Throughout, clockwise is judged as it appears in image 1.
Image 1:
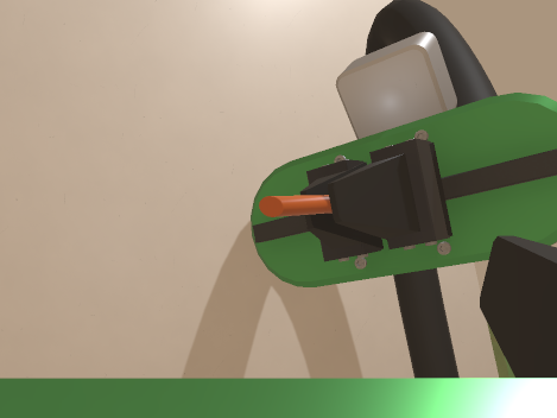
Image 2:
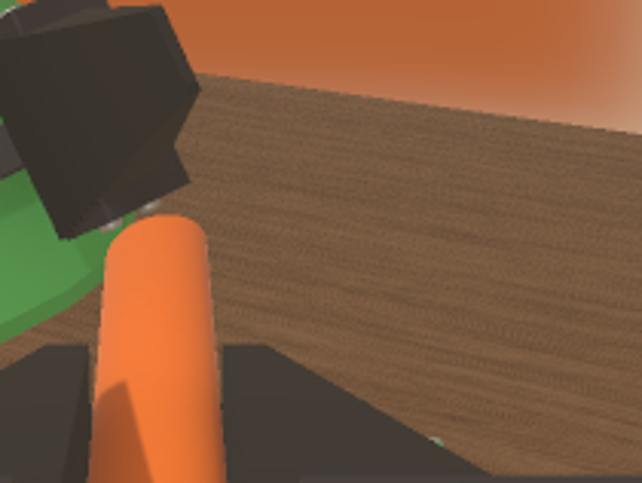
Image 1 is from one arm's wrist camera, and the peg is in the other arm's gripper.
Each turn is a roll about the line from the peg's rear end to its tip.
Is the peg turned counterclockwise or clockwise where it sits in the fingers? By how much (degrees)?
Clockwise, 22°
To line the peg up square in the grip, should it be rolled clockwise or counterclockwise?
Counterclockwise
